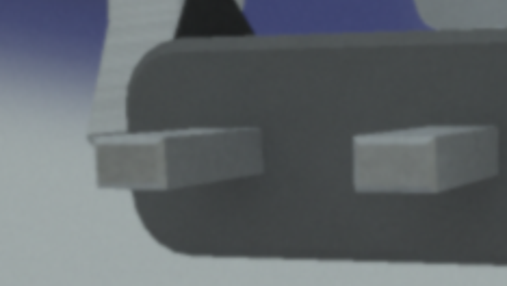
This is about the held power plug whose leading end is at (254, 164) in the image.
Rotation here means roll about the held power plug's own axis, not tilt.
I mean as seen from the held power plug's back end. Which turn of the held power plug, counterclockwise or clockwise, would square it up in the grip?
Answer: clockwise

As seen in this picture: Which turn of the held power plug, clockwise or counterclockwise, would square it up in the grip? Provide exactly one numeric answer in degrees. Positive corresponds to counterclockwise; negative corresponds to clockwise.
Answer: 4

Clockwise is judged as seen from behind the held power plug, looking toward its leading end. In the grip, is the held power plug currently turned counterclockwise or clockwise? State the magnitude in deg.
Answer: 4° counterclockwise
